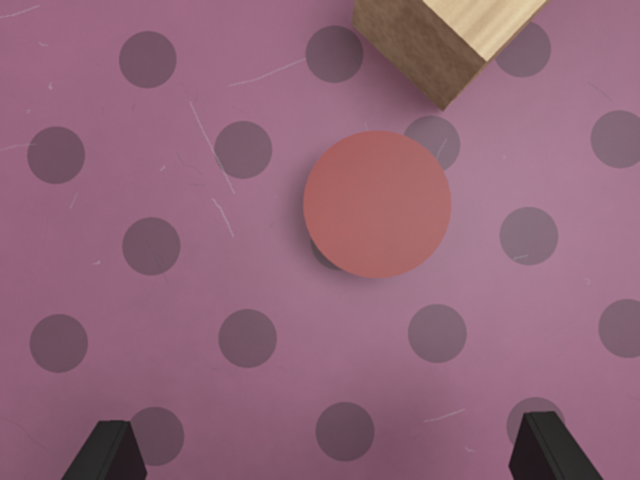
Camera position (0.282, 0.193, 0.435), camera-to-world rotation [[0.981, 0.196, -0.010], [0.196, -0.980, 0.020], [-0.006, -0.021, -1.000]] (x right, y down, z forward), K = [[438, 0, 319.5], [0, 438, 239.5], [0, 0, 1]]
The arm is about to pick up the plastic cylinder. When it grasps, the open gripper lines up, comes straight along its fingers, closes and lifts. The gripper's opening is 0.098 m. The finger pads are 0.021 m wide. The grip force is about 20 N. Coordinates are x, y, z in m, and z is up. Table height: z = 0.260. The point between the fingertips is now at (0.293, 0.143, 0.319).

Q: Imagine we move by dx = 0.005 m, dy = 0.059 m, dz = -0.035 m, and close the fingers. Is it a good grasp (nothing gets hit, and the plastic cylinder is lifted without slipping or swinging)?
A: No.

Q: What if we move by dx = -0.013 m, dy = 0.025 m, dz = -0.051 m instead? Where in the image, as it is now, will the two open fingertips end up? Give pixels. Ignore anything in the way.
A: (175, 313) and (434, 308)

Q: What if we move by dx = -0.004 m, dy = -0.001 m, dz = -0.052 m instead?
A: (185, 387) and (443, 382)

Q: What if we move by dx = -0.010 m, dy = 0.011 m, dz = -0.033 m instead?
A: (158, 363) and (448, 357)

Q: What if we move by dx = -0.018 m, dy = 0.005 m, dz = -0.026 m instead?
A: (123, 385) and (428, 379)
